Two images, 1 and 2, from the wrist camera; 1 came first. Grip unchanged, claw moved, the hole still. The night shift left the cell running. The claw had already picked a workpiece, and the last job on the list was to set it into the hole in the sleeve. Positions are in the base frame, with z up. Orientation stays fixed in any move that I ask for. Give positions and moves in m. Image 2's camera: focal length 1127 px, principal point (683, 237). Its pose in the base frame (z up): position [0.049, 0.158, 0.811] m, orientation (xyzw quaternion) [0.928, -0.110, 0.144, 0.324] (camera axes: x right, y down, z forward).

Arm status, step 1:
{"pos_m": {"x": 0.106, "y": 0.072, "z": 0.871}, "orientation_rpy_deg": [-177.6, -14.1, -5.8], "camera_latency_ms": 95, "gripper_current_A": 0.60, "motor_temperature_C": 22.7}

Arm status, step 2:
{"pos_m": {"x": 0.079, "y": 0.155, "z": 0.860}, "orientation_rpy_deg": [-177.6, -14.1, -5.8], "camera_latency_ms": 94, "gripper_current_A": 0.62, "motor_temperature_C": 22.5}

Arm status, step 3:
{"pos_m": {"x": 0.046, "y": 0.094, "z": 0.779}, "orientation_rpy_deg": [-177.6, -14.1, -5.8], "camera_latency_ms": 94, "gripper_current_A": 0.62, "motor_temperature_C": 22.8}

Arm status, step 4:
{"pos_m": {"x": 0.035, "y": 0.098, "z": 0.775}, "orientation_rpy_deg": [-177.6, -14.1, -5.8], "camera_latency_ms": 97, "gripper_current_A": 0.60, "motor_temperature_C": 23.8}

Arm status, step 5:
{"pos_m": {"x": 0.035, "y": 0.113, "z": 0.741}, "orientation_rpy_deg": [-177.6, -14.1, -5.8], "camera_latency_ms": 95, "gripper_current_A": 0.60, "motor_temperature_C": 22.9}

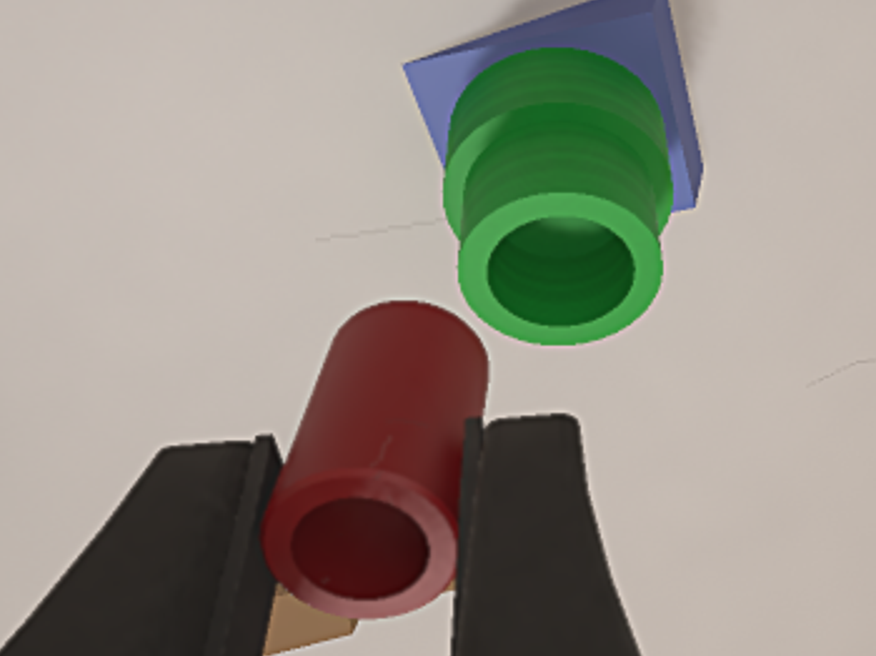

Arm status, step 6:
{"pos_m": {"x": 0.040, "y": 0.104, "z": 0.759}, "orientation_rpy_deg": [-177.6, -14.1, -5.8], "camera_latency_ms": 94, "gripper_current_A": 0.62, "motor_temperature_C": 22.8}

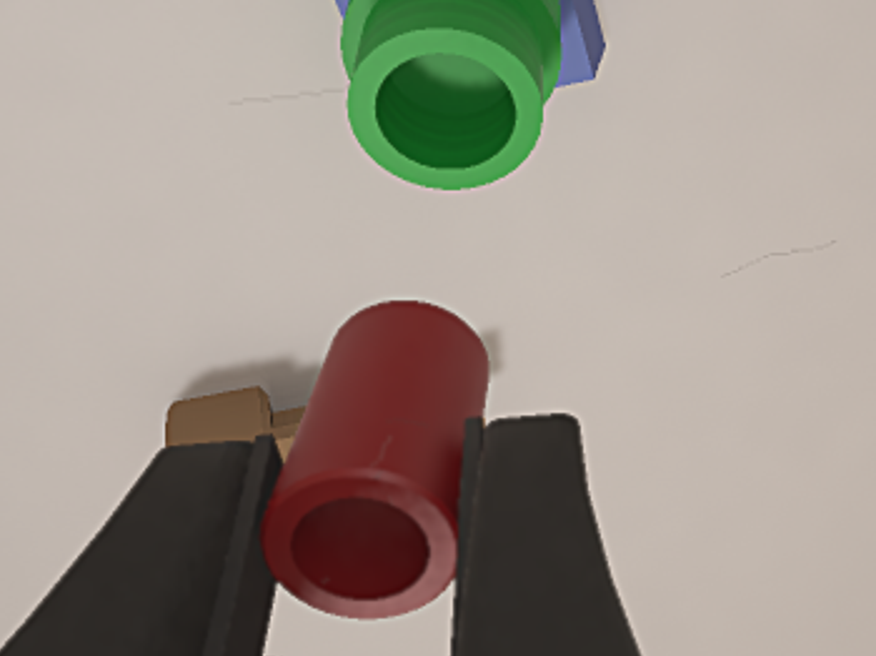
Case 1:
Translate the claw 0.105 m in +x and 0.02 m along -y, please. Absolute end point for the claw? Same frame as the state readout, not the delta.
{"x": 0.145, "y": 0.084, "z": 0.759}
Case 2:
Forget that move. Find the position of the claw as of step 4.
{"x": 0.035, "y": 0.098, "z": 0.775}
